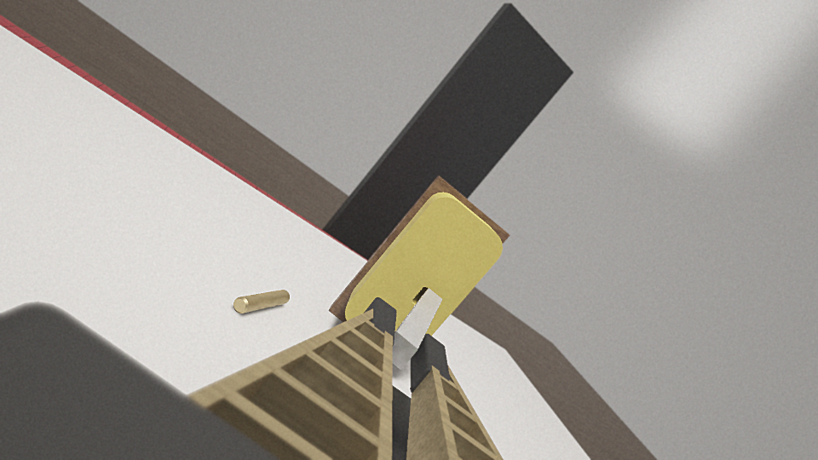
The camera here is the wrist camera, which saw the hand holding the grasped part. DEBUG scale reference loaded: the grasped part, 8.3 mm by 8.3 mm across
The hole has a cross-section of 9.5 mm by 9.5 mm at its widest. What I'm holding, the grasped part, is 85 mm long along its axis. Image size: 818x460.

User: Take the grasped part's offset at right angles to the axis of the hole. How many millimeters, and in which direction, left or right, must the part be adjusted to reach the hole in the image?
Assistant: 2 mm, left

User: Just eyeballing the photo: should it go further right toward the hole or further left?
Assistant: It should go further left.

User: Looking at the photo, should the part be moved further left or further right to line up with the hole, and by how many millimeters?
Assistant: Further left, 2 mm

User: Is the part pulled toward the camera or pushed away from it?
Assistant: pulled

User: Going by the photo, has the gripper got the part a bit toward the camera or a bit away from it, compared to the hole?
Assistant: A bit toward the camera, 2 mm.

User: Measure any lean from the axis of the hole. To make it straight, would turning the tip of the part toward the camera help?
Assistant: Yes

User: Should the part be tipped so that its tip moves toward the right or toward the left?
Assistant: Its tip should move toward the left.

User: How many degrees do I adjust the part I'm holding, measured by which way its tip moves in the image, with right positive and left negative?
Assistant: -7°
